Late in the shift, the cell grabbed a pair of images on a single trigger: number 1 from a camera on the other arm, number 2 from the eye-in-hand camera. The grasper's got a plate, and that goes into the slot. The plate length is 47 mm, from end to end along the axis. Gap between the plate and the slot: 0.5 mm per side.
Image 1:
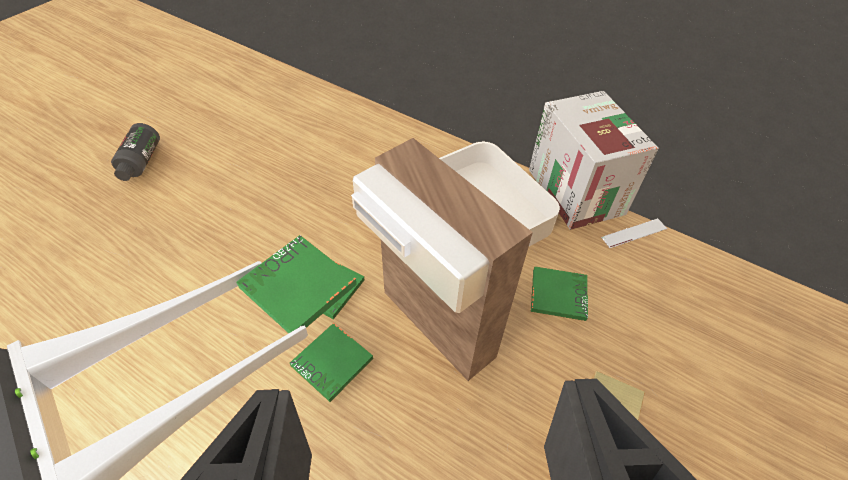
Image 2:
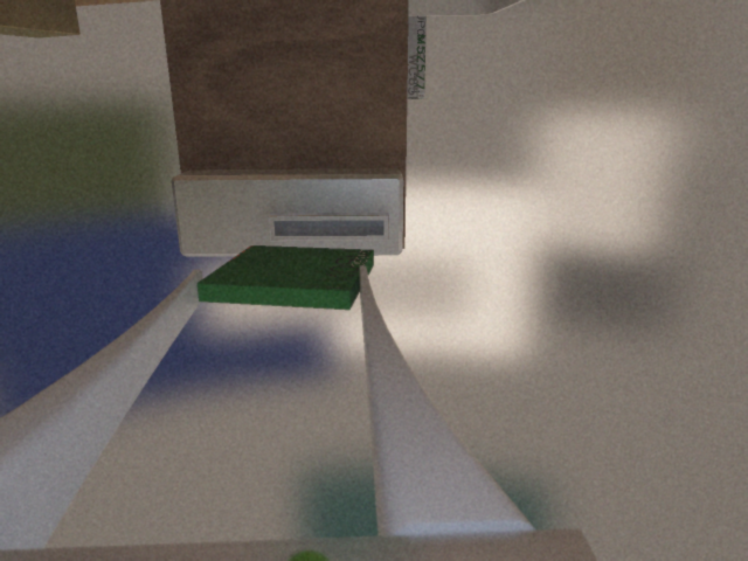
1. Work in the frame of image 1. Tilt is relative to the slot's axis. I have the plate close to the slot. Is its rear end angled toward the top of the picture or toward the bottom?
Bottom

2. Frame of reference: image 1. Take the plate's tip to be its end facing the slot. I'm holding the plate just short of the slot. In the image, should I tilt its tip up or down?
Down

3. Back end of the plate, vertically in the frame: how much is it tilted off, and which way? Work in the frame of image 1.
7°, down

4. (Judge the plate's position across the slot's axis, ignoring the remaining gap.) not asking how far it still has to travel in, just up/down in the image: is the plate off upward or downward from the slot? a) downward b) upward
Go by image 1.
a

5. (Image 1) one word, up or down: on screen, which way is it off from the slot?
down

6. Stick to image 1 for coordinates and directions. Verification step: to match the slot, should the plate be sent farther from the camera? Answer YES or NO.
YES

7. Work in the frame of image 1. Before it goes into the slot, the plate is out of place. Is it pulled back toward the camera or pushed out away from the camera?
Pulled back

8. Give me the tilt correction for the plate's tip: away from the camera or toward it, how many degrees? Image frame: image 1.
Toward the camera, 5°

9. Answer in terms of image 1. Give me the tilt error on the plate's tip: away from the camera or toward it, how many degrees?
Away from the camera, 5°
